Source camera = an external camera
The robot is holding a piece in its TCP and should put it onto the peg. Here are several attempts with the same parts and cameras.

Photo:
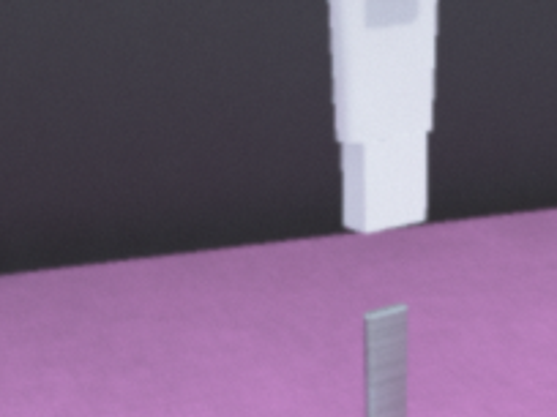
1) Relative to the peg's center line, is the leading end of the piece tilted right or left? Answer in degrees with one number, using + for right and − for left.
0
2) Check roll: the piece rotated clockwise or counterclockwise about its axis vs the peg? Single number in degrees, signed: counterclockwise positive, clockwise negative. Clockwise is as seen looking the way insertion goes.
0
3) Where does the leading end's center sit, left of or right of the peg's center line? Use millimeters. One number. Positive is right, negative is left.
0
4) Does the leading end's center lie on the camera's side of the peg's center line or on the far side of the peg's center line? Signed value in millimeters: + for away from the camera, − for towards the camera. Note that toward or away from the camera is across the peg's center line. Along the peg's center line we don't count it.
0

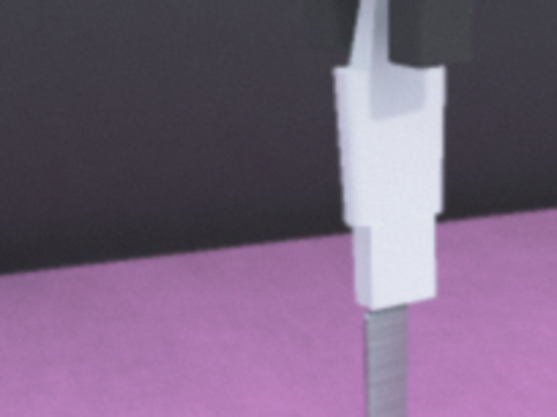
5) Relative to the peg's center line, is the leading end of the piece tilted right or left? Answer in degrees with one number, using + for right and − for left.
1
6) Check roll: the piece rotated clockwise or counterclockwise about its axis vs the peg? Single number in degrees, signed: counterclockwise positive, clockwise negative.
-7
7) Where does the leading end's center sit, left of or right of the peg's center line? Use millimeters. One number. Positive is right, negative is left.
2
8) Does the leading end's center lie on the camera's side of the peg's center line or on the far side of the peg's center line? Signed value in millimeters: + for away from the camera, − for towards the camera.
2
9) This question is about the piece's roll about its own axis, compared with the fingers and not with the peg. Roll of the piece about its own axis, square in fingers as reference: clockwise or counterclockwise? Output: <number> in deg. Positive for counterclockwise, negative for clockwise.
-7

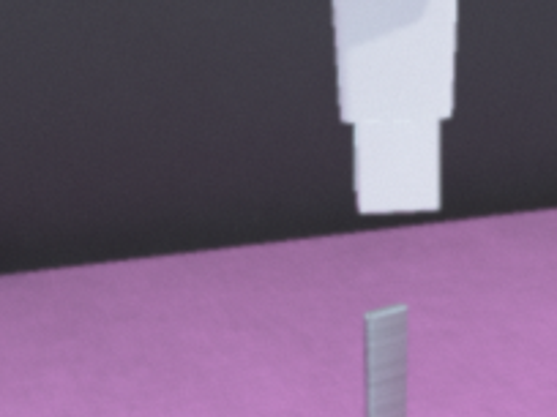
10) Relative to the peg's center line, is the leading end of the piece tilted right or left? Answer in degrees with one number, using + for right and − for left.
1
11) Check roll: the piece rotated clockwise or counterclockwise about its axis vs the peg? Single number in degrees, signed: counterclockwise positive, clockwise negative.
-33
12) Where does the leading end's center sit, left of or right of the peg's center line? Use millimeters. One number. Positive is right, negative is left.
2
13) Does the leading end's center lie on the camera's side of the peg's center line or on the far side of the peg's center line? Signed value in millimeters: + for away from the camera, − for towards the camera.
-2
